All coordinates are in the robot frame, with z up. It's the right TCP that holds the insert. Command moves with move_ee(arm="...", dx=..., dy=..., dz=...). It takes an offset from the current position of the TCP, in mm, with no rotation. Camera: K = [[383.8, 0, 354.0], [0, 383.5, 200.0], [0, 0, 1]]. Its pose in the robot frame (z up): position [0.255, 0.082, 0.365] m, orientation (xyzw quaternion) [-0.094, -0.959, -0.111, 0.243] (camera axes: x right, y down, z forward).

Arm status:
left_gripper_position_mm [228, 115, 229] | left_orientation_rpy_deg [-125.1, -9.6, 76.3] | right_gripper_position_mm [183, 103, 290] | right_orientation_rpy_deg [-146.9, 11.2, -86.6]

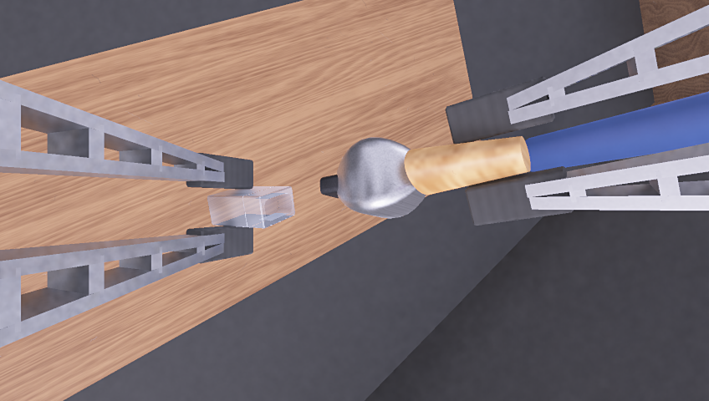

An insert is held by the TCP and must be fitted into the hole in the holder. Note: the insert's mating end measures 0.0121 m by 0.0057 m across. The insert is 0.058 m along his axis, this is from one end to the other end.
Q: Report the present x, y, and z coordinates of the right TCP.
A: [183, 103, 290]
